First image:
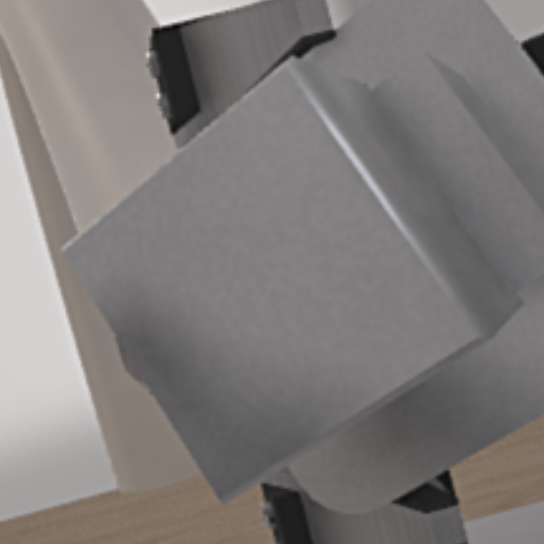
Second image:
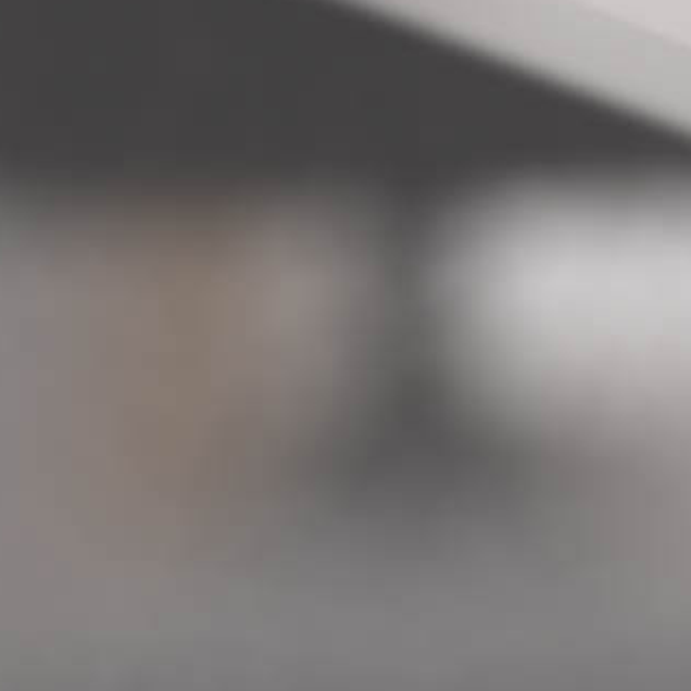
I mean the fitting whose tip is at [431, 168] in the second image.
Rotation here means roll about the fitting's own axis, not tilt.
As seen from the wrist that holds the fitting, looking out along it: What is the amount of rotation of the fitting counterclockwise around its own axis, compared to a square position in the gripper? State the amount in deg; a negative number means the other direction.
-20
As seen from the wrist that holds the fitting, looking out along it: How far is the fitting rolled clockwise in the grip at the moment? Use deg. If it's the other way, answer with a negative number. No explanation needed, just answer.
20
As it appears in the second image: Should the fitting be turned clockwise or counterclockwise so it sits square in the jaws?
Counterclockwise
